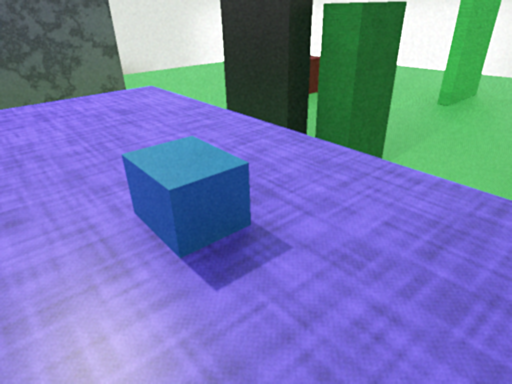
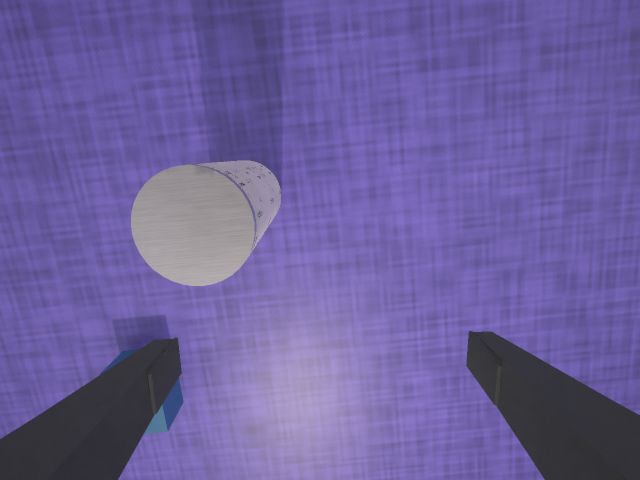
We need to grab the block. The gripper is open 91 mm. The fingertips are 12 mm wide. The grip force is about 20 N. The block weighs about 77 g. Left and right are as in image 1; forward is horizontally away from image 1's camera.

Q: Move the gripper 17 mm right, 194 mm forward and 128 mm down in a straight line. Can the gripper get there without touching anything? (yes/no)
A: yes
